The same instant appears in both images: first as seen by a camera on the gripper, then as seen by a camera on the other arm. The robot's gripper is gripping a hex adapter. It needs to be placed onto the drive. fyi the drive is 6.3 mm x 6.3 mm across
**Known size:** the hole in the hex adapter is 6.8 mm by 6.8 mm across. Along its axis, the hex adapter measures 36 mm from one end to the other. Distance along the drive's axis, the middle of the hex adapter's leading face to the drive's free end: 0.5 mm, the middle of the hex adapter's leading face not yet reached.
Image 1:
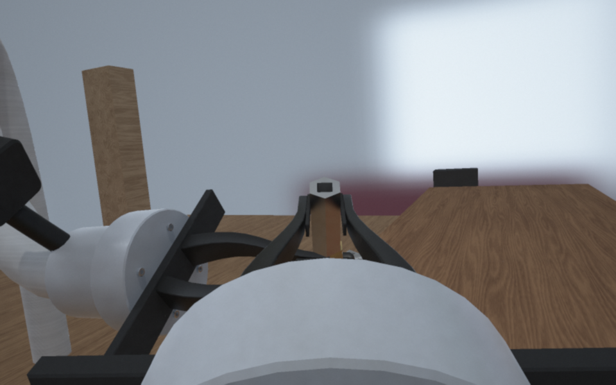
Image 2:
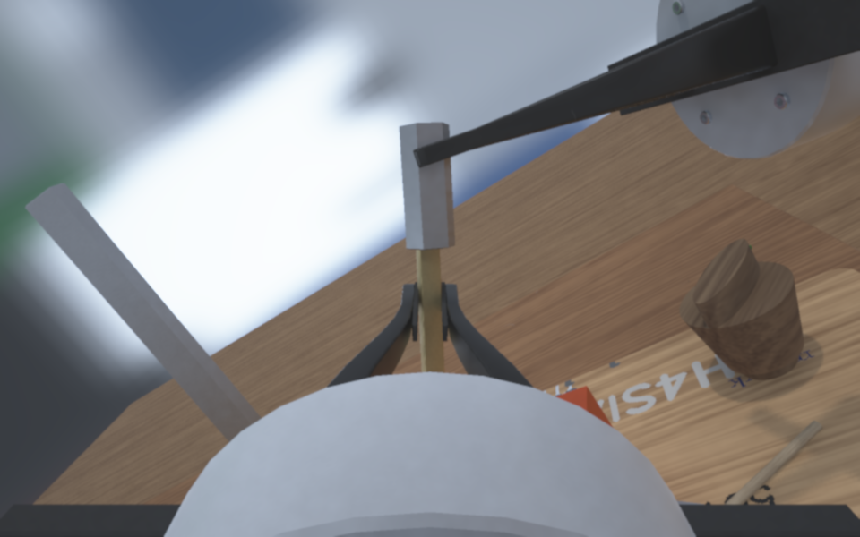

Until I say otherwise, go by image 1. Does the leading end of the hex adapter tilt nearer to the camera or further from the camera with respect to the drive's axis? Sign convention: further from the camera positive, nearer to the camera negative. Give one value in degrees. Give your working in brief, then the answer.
If it were straight, the hex adapter would be seen about 44° from end-on
It's seen about 44° from end-on
Its back end leans 44 - 44 = 0°
Final answer: 0
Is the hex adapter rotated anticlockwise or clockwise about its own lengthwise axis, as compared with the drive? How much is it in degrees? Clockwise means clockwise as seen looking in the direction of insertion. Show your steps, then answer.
Across its leading end, its midline runs from [313, 246] to [340, 245]
Matched to the drive, that would run from [313, 246] to [340, 245]
So it's rolled about 0°
Final answer: 0°
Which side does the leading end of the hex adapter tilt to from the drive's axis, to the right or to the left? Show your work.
Leading end at [326, 246]
30 mm back along its center line: [325, 198]
If it were straight, that would be at [320, 198]
The difference has a component of 4.2 px to the right
At about 2.27 px/mm, that's 4.2 / 2.27 = 1.9 mm
Its back end leans asin(1.9 / 30) = 4° that way, so its leading end points to the left
Final answer: Left
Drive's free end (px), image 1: [335, 246]
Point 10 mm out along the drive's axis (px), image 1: [333, 231]
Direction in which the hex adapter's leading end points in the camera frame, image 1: [0.05, 0.78, 0.62]
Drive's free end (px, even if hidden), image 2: [427, 247]
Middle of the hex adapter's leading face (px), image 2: [431, 247]
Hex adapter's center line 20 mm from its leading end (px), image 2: [427, 180]
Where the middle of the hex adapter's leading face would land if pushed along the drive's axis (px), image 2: [431, 249]
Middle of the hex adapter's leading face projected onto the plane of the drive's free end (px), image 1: [326, 246]
